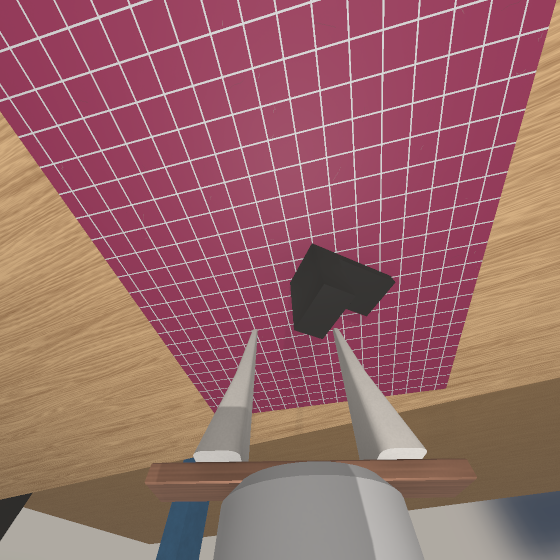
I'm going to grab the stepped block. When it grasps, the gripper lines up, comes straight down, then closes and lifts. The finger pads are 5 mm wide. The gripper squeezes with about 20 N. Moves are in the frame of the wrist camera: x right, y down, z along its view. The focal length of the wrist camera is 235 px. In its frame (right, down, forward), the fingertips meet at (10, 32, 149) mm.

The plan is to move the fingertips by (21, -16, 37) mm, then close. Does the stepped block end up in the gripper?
Yes

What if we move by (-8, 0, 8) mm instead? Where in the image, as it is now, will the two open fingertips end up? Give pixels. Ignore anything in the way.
(246, 328) and (318, 327)
